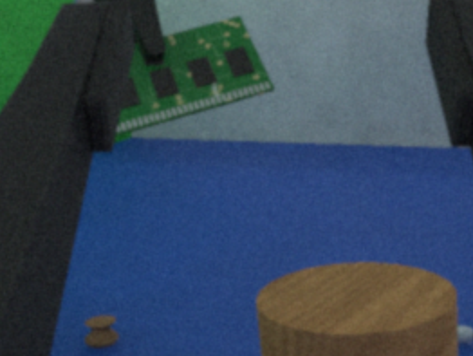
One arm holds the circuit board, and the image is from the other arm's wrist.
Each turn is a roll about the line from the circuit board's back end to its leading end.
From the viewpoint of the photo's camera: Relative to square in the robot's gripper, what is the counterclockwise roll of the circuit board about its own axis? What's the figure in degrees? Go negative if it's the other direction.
+16
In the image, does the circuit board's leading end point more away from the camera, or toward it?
toward
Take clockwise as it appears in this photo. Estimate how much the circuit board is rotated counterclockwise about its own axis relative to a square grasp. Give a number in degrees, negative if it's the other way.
+16
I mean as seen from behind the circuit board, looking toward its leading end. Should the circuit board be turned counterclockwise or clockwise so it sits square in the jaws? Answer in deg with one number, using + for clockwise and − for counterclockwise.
-16
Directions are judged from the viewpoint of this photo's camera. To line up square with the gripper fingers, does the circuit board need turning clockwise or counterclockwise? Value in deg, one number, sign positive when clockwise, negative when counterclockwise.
+16
